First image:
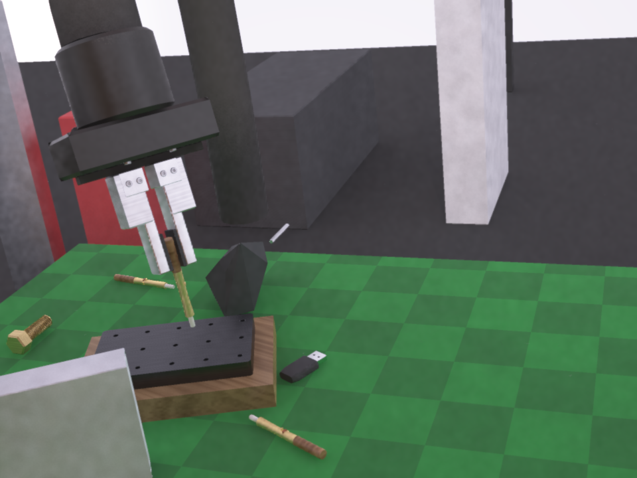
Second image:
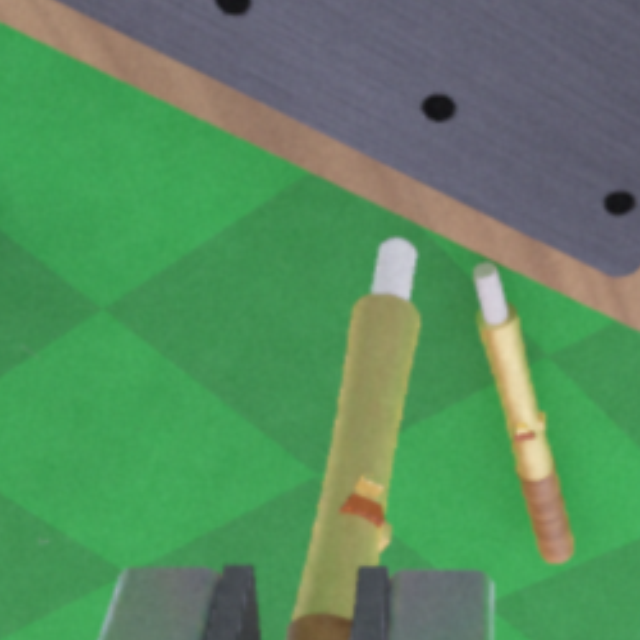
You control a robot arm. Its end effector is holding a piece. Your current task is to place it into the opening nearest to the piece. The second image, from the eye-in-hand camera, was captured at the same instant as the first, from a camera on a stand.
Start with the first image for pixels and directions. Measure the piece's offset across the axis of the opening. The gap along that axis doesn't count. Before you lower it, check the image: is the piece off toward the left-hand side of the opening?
Yes
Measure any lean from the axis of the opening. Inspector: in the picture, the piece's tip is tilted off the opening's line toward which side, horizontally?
Right
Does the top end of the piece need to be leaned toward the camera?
No
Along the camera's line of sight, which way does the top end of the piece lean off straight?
Toward the camera
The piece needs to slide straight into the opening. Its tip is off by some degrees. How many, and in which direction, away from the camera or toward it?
2 degrees, away from the camera.
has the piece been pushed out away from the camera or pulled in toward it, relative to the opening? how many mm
pushed out away from the camera, 2.4 mm
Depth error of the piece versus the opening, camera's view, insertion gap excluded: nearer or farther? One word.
farther
